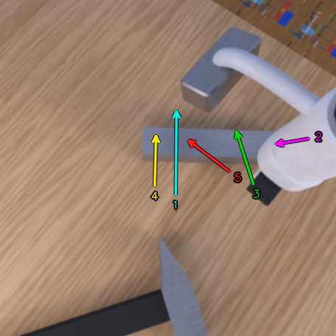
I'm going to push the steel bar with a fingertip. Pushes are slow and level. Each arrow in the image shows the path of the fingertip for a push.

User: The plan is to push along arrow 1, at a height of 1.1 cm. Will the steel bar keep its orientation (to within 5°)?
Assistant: No.
